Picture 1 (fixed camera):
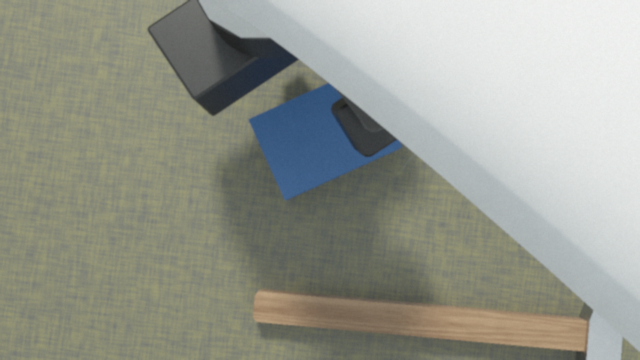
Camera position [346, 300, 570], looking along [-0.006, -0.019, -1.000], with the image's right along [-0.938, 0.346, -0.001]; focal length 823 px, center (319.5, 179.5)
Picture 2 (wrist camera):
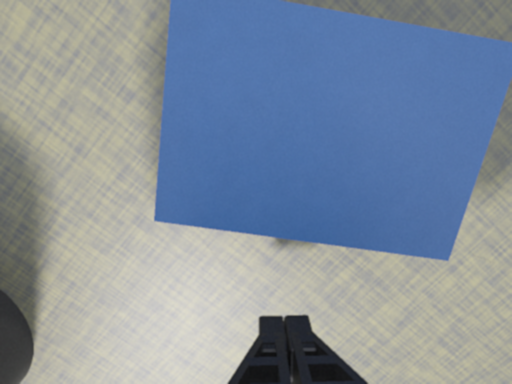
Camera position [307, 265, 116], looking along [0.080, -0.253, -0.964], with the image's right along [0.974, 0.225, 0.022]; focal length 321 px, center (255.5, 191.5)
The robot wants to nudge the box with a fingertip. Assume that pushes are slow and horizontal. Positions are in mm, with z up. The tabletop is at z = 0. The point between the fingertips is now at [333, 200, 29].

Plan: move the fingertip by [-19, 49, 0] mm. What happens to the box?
It slides, and turns clockwise by about 15° (seen from above).

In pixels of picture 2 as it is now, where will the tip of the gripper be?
[258, 170]

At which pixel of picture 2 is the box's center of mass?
[314, 132]

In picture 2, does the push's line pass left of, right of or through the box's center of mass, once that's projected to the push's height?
Left of it
